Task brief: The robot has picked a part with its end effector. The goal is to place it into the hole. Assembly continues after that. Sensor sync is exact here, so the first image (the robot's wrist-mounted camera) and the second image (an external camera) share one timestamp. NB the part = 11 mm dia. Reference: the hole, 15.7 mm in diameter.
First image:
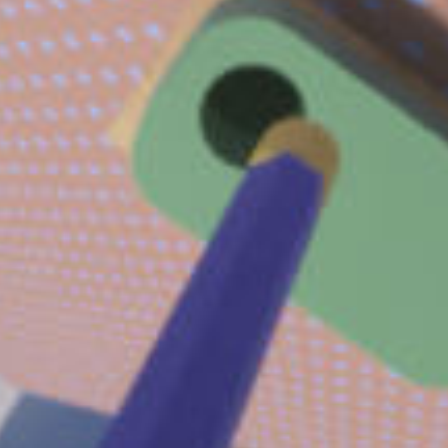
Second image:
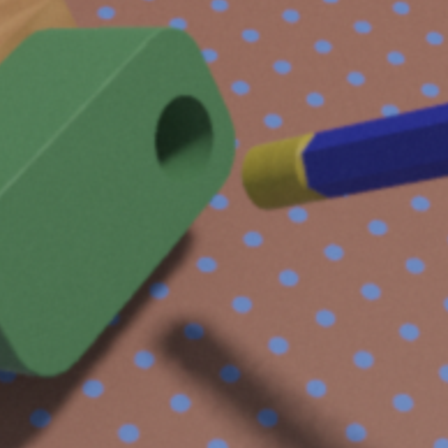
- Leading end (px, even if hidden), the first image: (300, 155)
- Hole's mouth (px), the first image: (252, 117)
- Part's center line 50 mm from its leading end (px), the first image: (229, 312)
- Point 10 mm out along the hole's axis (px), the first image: (252, 131)
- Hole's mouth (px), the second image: (184, 139)
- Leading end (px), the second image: (260, 178)
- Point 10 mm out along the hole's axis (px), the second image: (228, 141)
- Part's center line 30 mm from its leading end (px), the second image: (401, 149)
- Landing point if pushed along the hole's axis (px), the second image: (171, 173)
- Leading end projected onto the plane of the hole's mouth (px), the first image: (298, 126)
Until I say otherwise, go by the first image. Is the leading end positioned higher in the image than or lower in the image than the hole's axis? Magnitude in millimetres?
Lower, 1.3 mm
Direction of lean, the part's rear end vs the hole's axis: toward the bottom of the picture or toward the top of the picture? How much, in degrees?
Down, 6.9°
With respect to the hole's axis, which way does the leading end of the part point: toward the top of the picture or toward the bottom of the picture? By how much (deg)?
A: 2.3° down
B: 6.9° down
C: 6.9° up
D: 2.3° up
C
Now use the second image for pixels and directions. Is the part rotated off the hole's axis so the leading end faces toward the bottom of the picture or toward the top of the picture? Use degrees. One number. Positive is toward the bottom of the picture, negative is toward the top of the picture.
11.2
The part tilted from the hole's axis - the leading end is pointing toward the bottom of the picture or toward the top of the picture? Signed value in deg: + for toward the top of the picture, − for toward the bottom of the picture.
-11.2
